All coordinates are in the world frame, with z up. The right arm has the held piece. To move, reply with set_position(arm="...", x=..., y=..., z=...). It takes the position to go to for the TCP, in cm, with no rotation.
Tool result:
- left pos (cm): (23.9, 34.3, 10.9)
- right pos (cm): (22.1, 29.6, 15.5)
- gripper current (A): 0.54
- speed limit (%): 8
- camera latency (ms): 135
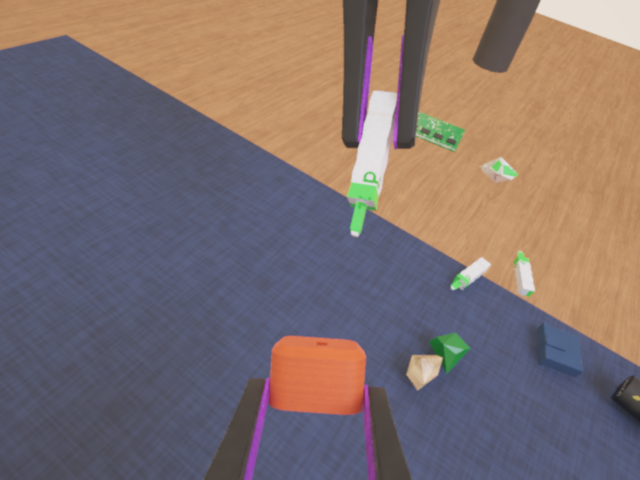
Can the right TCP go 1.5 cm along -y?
set_position(arm="right", x=22.1, y=28.1, z=15.5)
